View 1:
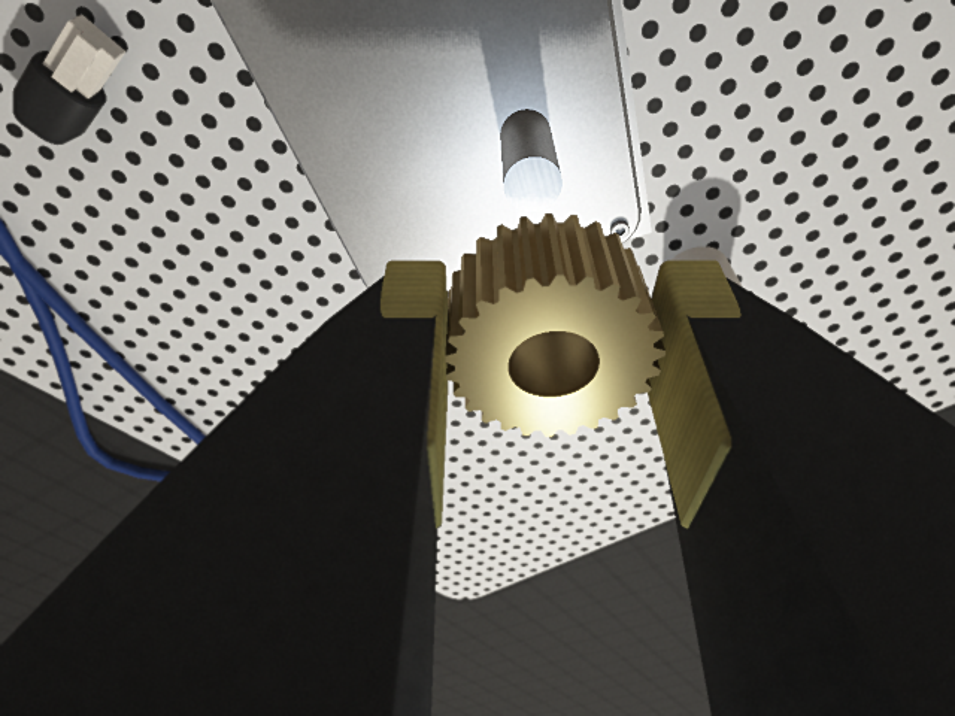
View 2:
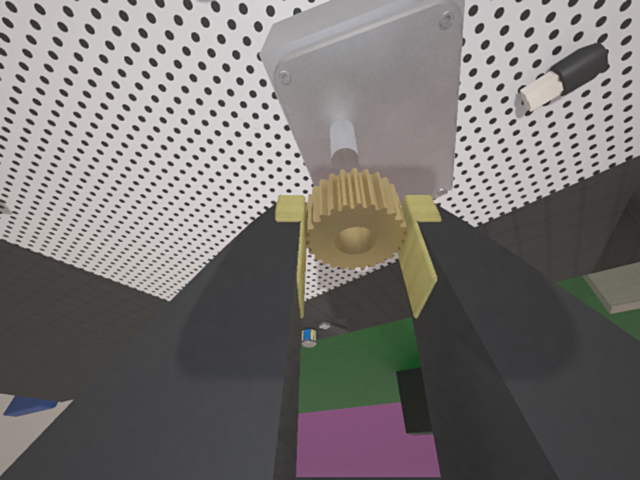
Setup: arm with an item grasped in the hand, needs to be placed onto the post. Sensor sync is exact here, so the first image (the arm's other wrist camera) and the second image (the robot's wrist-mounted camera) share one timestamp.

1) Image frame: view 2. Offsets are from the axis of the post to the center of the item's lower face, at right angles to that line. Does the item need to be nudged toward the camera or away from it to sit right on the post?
Away from it
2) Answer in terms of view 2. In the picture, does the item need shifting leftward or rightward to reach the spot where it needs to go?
It needs shifting leftward.
